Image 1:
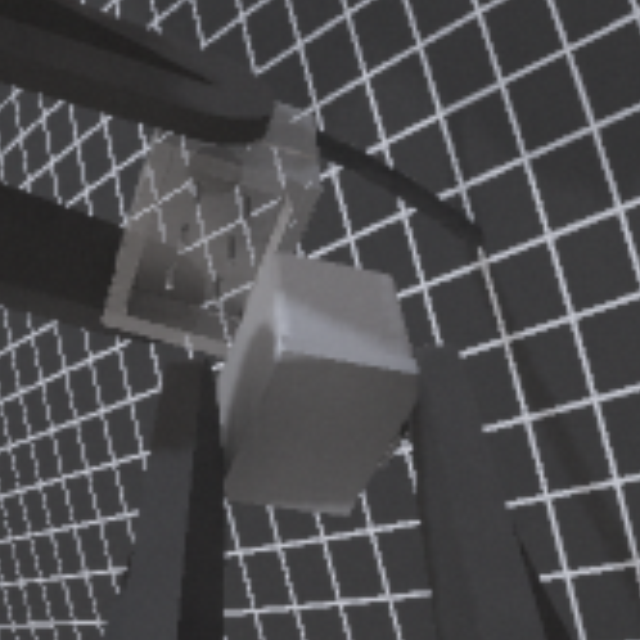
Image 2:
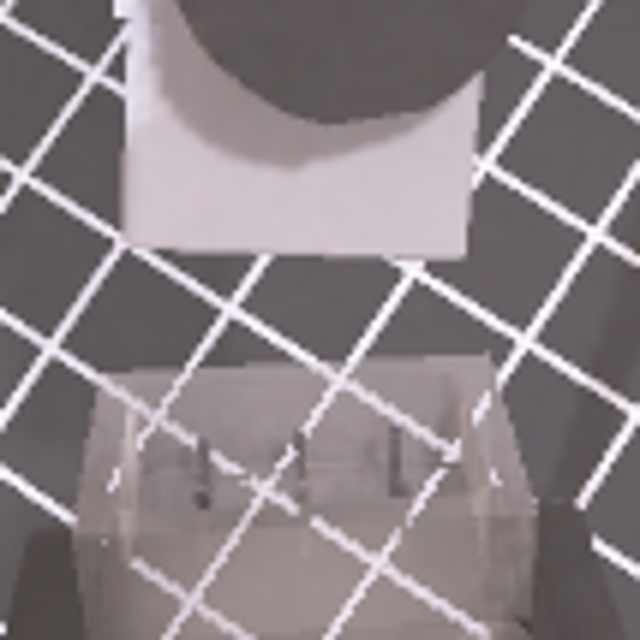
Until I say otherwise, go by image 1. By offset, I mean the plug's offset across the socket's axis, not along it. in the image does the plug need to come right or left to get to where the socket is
left
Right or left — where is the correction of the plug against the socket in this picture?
Left
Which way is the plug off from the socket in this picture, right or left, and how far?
Right, 11.2 mm
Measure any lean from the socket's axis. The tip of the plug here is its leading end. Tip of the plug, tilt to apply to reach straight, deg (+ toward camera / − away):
-7.5°
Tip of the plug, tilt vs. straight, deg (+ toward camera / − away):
7.5°
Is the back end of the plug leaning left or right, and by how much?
Right, 4.2°
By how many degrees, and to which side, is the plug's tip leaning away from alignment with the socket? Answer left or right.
4.2 degrees, left
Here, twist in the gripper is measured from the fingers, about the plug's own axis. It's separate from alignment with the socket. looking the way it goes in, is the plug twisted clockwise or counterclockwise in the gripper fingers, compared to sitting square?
clockwise
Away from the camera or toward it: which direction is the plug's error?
Away from the camera.
